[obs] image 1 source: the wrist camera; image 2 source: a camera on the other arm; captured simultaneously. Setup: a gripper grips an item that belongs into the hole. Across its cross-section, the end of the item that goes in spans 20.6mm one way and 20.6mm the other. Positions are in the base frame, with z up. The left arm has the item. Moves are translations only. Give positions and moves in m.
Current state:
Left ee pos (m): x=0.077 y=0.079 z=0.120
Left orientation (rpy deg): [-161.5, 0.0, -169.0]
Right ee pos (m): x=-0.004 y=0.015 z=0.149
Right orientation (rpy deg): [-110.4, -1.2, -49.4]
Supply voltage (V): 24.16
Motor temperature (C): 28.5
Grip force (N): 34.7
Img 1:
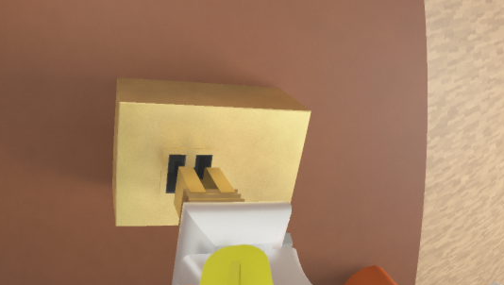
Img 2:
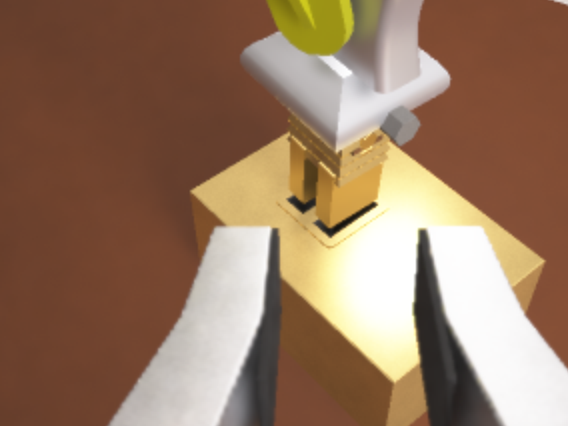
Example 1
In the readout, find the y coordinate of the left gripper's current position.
0.079 m
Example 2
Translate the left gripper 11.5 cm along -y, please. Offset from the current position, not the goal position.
x=0.000 y=-0.115 z=0.000
